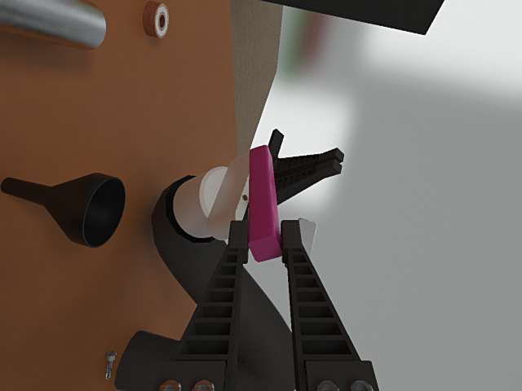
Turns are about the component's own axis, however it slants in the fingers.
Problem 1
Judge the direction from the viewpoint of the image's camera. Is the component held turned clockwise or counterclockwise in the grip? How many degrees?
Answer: 18 degrees counterclockwise
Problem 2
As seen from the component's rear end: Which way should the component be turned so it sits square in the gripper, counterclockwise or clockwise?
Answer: Clockwise
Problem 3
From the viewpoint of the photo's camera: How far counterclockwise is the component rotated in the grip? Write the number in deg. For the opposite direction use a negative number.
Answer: 18
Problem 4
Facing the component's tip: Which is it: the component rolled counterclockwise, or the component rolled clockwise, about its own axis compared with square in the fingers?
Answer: Clockwise
